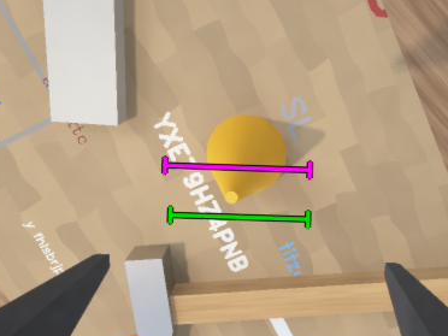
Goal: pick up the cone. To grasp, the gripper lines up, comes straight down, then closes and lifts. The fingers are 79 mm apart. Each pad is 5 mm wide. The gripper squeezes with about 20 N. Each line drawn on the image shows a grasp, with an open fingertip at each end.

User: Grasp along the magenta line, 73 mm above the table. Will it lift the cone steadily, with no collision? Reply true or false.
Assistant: false
